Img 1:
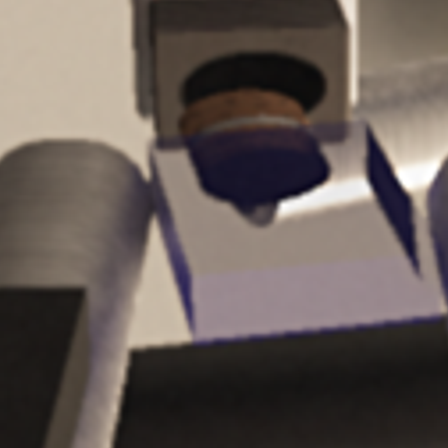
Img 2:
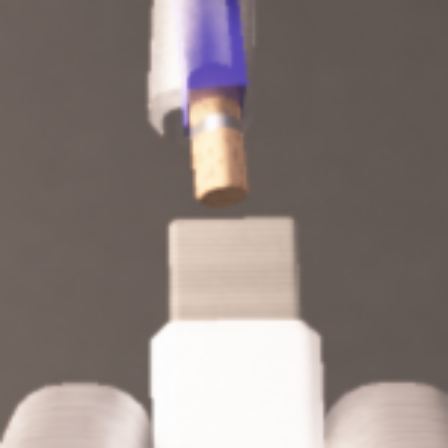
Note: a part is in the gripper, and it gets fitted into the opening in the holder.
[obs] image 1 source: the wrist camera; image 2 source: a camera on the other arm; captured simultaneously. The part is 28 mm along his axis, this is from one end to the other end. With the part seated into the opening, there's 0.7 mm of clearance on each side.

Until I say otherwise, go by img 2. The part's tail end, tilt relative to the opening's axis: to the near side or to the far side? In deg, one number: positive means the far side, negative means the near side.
-7
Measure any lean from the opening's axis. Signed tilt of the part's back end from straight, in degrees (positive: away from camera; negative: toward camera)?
-7°
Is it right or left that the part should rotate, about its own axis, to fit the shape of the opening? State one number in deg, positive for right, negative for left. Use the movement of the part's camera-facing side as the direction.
0
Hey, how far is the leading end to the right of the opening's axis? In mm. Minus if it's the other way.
-0.5
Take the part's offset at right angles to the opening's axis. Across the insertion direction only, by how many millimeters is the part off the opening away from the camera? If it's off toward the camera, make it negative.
+1.4 mm
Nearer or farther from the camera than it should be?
farther
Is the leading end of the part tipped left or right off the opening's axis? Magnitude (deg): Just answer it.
right, 4°
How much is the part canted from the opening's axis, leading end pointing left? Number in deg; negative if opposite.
-4
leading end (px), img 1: (238, 116)
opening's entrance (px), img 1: (252, 89)
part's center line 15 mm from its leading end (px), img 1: (277, 204)
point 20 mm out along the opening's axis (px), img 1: (273, 184)
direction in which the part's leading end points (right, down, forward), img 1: [-0.16, -0.41, 0.90]
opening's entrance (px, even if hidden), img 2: (230, 245)
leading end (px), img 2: (222, 197)
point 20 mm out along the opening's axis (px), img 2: (224, 31)
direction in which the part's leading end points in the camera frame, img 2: [0.09, 0.99, -0.09]
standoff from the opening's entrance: 4.9 mm
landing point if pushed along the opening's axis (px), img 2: (224, 250)
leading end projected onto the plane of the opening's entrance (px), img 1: (234, 95)
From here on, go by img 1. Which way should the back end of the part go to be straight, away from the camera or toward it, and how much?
Toward the camera, 5 degrees.
